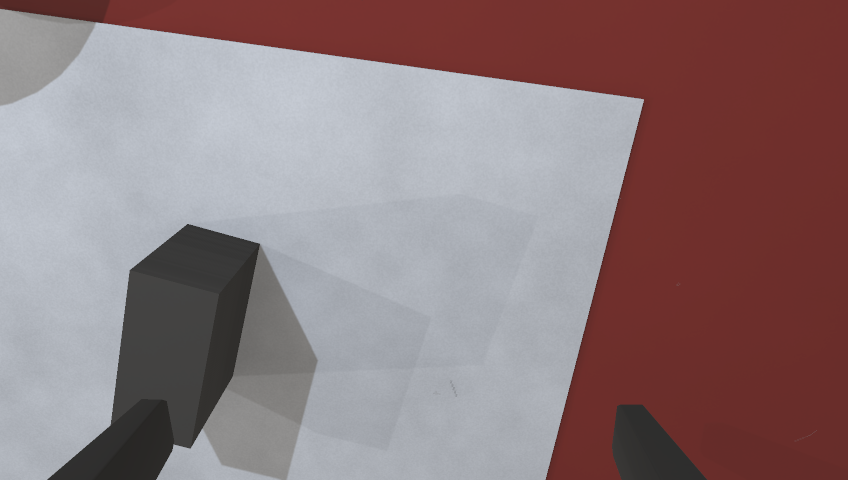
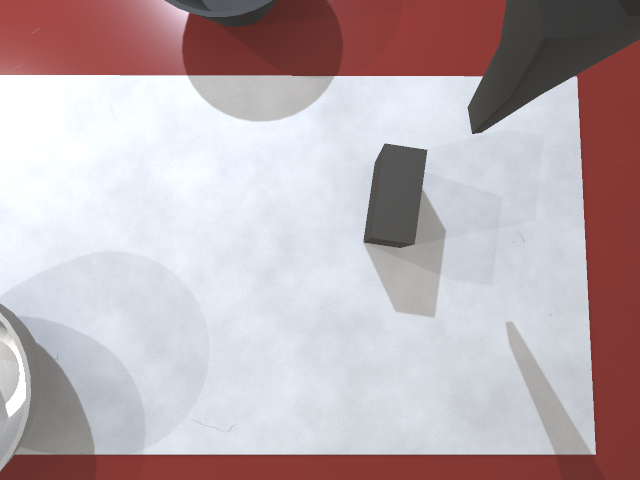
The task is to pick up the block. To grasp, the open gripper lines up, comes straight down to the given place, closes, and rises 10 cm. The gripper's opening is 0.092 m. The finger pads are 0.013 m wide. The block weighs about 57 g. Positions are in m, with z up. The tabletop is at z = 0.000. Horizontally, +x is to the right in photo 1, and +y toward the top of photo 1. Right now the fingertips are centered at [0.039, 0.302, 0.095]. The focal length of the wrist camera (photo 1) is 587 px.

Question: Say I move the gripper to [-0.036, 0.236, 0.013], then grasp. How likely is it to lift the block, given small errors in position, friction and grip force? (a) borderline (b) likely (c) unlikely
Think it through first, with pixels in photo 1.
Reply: Open fingertips: [93, 425] and [333, 428]
Their height above the table: 0.013 m
Way in: clear.
Between the pads: nothing. They close 0.007 m to the side of it.
Answer: c
